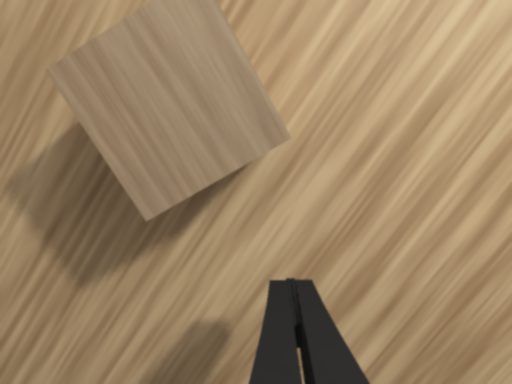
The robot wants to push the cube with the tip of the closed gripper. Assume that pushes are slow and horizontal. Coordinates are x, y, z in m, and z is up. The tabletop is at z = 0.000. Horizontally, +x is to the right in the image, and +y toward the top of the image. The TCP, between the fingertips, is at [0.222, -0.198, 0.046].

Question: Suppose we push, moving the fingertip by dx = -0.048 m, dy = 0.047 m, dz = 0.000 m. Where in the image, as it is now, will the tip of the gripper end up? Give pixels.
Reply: [167, 178]

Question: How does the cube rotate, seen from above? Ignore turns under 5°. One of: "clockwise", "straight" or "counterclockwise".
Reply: clockwise

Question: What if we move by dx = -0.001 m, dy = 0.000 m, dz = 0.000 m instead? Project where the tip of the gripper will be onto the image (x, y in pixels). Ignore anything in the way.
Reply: [286, 289]

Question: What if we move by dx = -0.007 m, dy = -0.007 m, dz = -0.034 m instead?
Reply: [269, 269]
